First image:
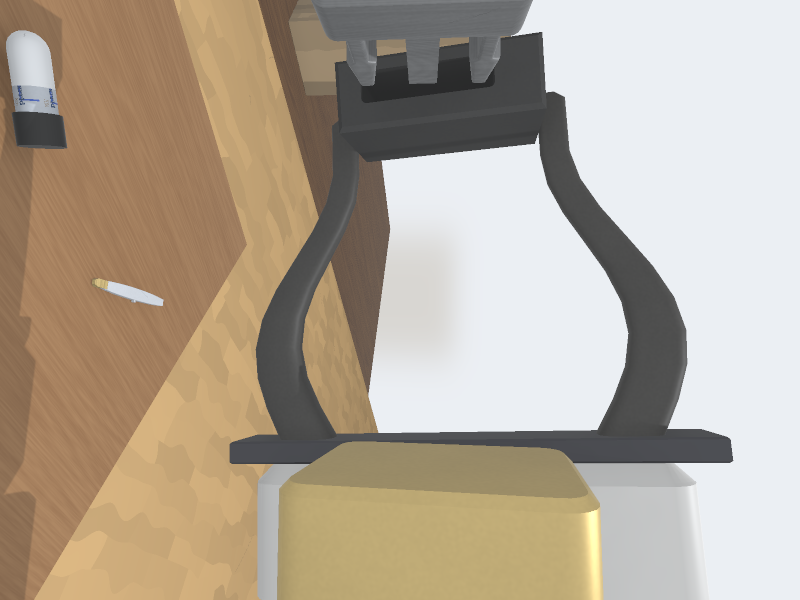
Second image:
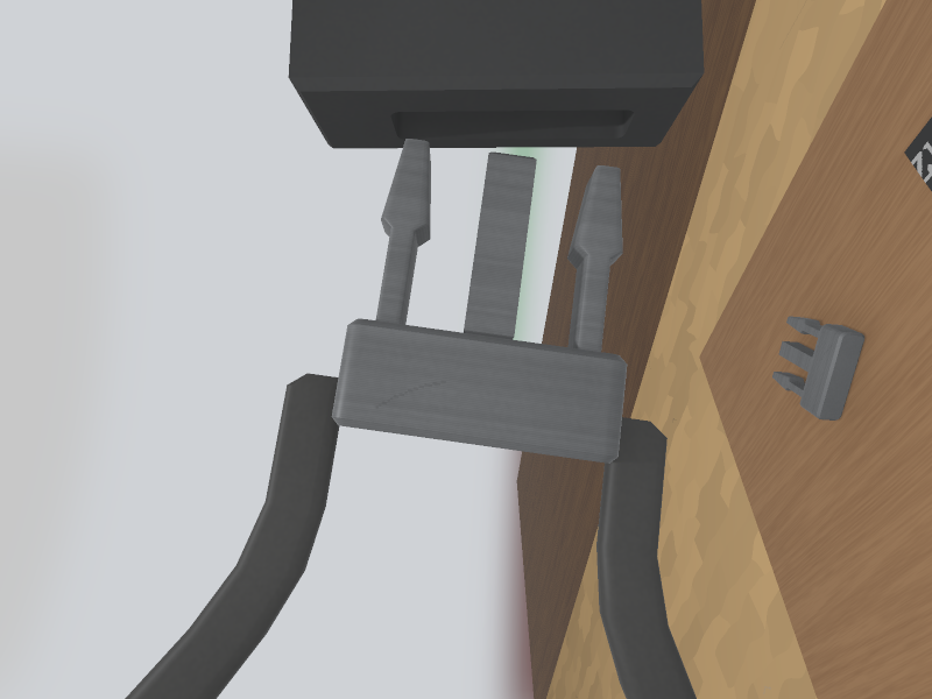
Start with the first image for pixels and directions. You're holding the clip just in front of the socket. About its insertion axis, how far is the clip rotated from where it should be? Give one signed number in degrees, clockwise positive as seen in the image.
+3°

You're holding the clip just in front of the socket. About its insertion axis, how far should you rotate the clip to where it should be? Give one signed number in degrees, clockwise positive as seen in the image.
-3°

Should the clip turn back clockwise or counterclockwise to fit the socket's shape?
counterclockwise

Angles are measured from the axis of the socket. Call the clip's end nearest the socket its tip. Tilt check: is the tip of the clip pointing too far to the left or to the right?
left

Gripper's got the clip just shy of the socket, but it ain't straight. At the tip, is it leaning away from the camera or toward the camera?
Away

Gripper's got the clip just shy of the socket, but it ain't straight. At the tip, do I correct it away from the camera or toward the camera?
Toward

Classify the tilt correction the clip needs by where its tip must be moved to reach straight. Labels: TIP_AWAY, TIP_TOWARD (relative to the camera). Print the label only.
TIP_TOWARD
